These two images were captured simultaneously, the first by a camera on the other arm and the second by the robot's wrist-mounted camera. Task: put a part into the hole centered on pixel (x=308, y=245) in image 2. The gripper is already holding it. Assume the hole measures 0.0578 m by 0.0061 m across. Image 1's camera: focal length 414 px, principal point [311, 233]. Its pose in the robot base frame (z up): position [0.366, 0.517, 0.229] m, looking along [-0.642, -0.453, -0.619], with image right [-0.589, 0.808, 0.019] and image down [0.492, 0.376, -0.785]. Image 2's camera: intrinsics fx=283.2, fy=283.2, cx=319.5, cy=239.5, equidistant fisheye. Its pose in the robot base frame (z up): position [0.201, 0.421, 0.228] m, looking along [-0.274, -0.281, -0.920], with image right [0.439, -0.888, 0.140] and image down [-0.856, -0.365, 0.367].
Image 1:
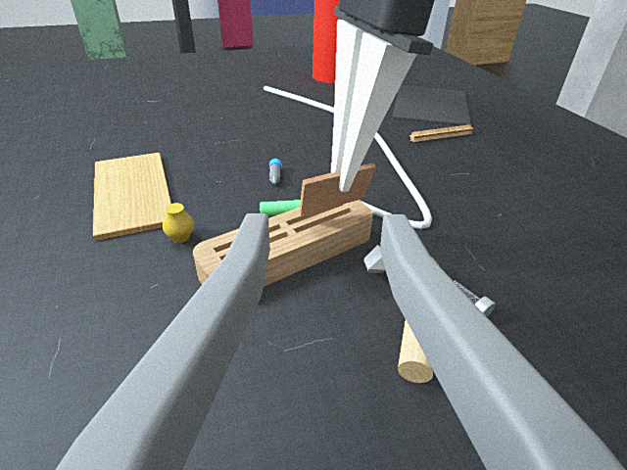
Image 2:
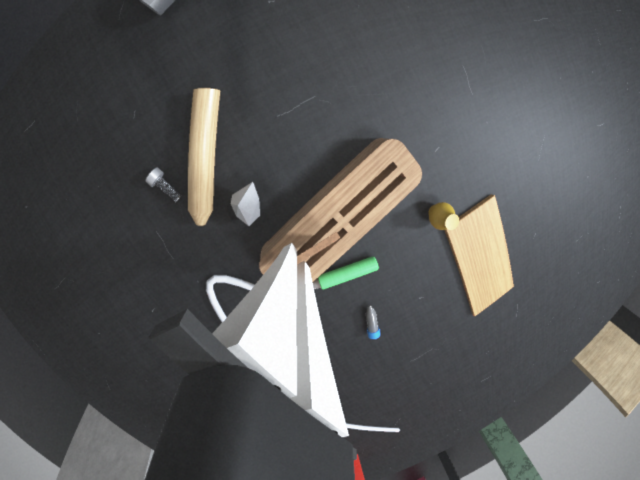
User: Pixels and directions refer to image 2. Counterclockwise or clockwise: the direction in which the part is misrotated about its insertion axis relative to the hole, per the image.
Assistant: clockwise

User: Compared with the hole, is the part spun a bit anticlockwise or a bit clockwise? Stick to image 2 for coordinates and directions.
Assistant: clockwise

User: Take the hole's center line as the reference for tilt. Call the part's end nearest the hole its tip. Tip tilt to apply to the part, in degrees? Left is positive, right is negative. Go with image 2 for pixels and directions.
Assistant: +3.2°

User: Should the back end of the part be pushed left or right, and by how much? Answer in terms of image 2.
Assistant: Right, 3.2°

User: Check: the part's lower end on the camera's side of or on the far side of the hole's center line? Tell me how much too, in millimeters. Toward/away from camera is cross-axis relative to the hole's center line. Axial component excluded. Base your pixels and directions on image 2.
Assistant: far side, 4.3 mm

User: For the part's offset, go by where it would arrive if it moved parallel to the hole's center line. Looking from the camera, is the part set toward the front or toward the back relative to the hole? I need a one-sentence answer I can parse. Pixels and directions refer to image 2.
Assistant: It is set toward the back.

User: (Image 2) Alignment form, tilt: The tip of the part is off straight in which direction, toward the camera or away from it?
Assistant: The tip is off straight by 25.6° away from the camera.

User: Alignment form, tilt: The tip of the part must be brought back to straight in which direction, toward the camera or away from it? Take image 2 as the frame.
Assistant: The tip must be brought back 25.6° toward the camera.
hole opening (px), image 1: [324, 219]
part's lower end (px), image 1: [331, 205]
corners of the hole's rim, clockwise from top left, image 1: [292, 229], [349, 207], [353, 211], [296, 233]
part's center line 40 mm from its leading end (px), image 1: [338, 177]
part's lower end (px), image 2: [303, 258]
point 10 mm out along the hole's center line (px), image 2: [309, 250]
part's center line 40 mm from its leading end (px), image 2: [298, 259]
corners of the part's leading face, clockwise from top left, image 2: [270, 275], [333, 236], [336, 240], [273, 279]
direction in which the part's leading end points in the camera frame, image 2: [0.01, 0.05, 1.00]
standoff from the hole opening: 11.8 mm
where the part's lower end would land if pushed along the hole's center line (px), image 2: [302, 251]
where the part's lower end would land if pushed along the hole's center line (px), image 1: [331, 216]
